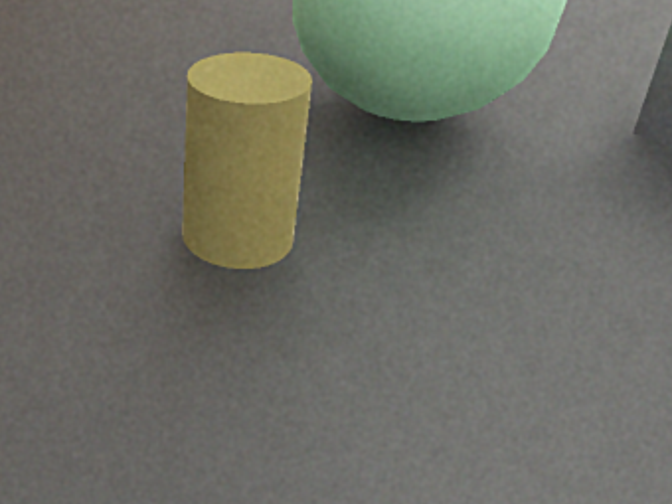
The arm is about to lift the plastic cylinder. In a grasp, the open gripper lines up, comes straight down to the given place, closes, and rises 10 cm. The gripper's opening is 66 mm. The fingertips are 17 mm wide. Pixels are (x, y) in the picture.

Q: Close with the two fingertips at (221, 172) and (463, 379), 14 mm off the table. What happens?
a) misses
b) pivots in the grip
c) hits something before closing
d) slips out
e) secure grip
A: c
